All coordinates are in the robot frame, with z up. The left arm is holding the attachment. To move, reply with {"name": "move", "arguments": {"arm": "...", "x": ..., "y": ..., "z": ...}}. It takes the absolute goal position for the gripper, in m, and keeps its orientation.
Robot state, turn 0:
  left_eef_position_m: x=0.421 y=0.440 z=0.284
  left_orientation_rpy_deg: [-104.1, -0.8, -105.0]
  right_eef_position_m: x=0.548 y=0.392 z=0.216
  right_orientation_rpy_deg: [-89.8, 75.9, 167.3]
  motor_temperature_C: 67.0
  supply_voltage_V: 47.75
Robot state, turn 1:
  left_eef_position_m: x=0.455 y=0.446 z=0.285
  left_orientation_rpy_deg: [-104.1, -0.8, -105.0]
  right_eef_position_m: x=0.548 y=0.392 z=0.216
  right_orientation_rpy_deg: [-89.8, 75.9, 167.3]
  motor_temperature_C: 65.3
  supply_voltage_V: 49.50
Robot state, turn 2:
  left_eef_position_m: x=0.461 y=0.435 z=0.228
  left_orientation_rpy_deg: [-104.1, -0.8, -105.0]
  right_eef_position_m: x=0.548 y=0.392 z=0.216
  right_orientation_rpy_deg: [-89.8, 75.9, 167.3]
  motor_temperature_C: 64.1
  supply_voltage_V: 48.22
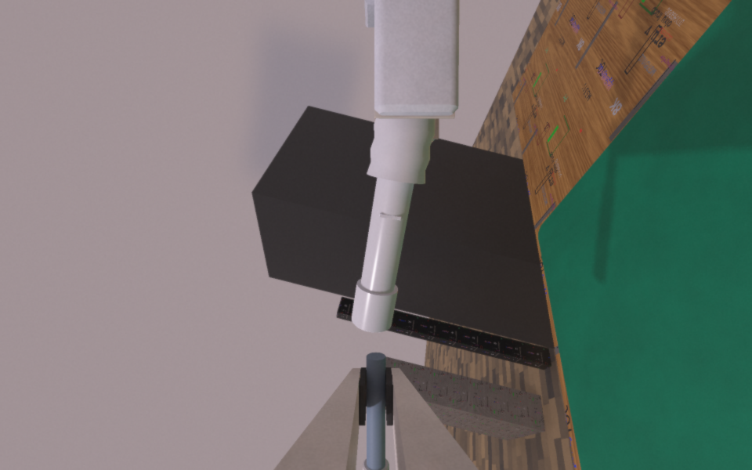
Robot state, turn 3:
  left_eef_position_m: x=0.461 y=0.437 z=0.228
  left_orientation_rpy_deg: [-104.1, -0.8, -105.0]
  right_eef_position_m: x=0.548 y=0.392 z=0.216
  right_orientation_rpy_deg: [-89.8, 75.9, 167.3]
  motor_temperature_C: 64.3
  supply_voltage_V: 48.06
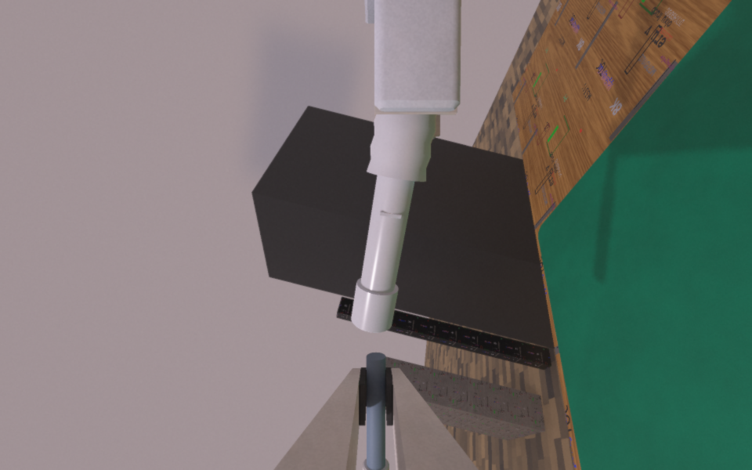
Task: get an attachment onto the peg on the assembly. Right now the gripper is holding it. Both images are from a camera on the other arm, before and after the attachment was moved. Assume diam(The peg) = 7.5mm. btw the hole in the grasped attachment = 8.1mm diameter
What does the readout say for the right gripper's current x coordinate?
0.548 m
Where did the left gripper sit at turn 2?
x=0.461 y=0.435 z=0.228
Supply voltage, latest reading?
48.06 V
